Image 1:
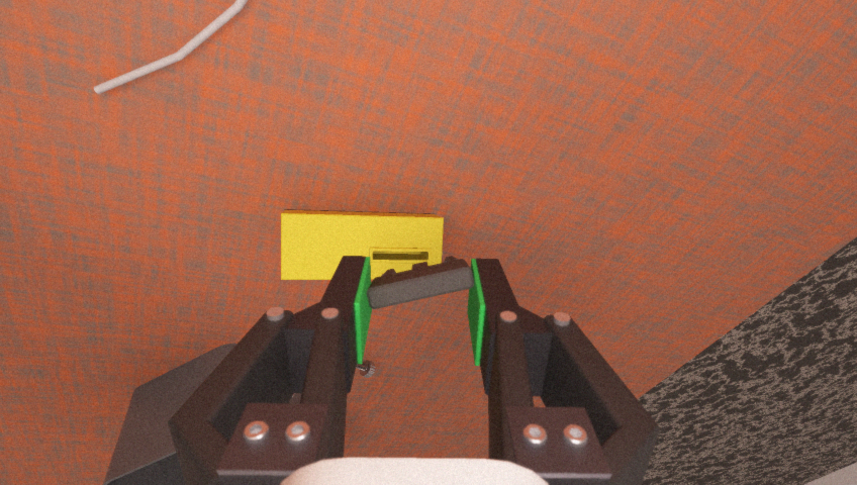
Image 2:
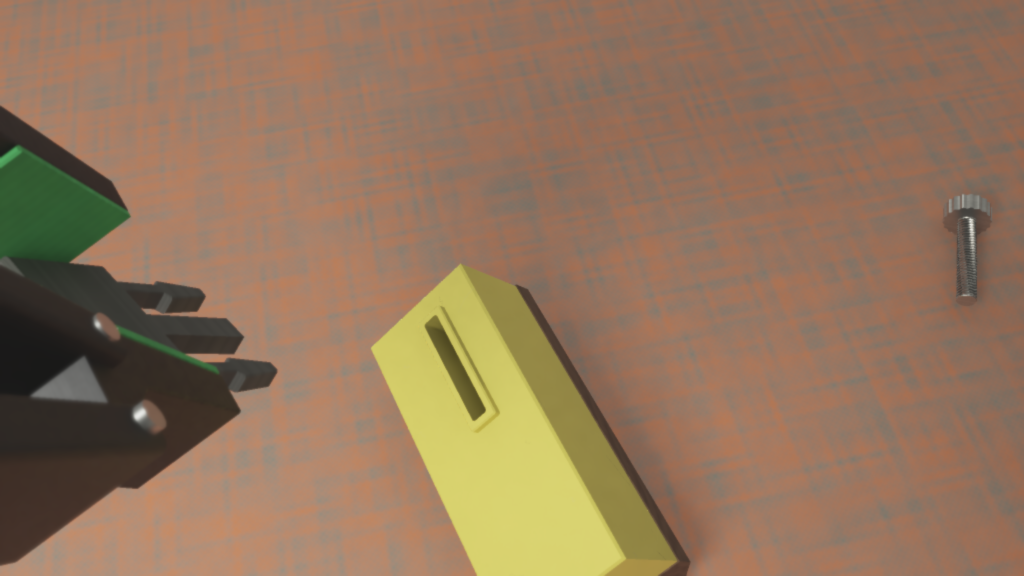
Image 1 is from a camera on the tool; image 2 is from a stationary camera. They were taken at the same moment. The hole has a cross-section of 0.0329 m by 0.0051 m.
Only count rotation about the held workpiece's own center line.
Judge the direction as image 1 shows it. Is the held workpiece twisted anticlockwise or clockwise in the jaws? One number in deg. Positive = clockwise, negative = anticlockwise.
-14
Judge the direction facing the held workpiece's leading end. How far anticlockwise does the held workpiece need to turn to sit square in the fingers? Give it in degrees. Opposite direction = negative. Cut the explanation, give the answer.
14
